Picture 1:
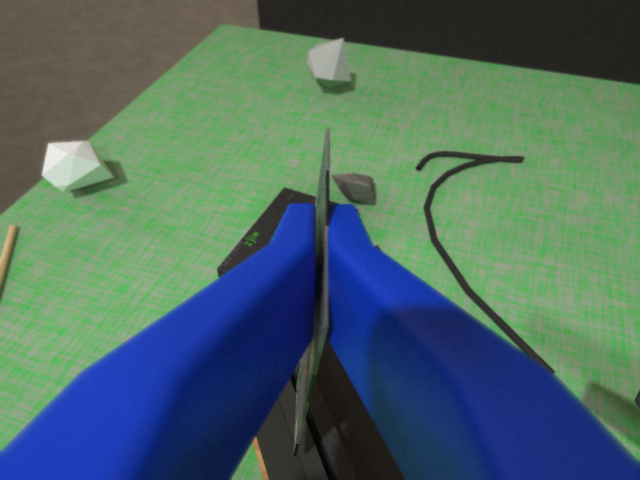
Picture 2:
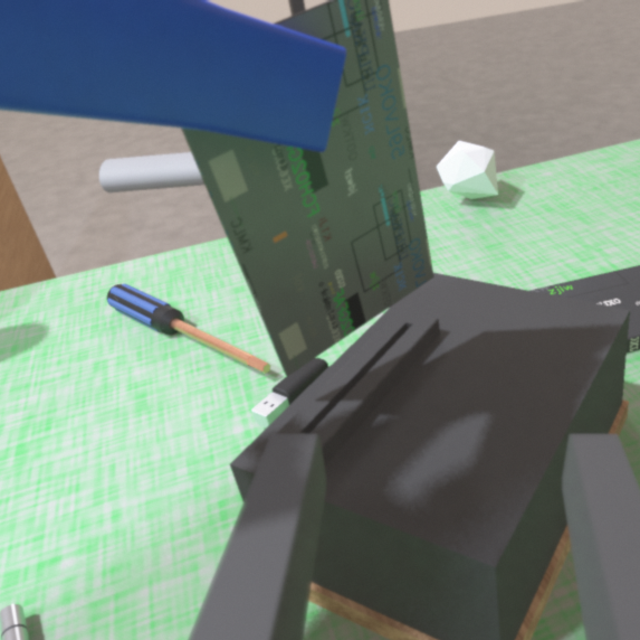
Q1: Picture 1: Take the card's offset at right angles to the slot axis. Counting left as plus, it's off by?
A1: 1 mm
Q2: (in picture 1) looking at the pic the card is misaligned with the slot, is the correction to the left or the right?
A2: to the right
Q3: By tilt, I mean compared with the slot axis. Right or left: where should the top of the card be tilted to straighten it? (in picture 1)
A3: left
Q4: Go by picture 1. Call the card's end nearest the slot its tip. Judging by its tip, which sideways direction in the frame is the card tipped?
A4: Left
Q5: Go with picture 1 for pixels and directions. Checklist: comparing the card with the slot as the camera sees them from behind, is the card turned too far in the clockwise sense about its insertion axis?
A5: Yes
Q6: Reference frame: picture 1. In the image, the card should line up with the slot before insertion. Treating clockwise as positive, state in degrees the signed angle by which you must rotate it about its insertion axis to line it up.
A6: -21°
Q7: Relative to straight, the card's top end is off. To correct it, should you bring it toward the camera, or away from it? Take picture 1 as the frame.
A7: away
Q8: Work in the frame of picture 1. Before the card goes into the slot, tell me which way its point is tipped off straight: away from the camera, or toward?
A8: Away
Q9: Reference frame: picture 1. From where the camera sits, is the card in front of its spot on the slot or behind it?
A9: behind
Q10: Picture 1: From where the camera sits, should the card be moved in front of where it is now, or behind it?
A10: in front
